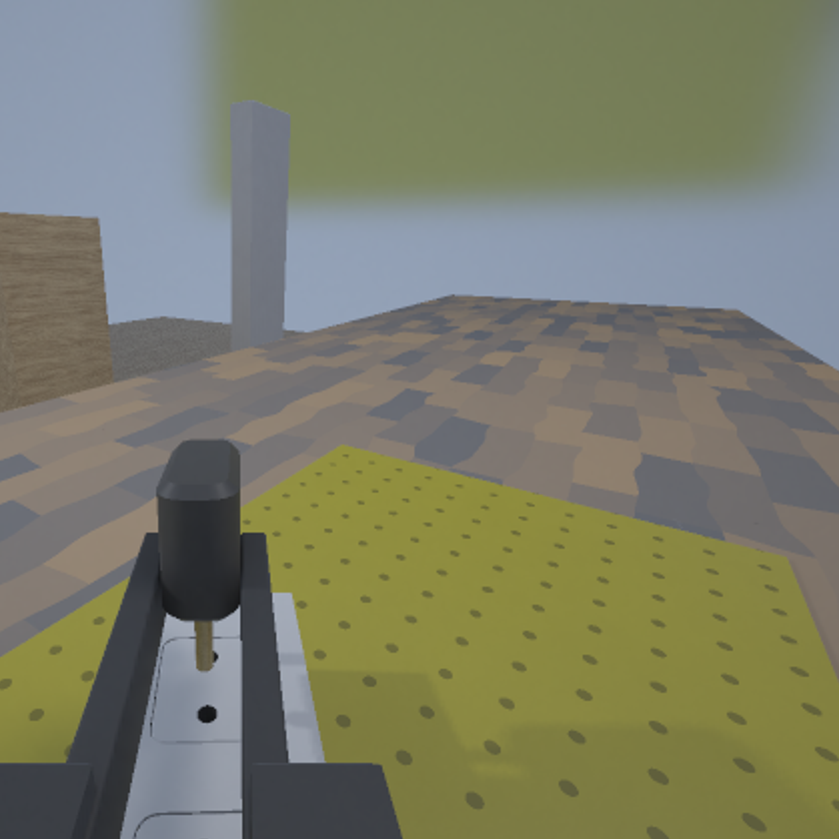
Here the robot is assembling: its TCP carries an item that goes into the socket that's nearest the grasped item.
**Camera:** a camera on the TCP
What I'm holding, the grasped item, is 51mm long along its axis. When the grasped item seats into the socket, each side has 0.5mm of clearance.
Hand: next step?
Tilt the item's tail end 5° toward the viewer, pivoting on its leading end. Move the item 0.9 mm toward the viewer. Then push it straight in.
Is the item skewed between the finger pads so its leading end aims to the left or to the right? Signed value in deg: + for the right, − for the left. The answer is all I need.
0
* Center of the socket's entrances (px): [208, 683]
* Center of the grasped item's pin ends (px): [207, 641]
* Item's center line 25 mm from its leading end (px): [204, 556]
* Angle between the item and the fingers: 93°
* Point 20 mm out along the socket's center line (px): [206, 624]
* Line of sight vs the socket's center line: 43°
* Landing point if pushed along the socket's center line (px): [208, 680]
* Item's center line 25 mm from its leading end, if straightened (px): [205, 561]
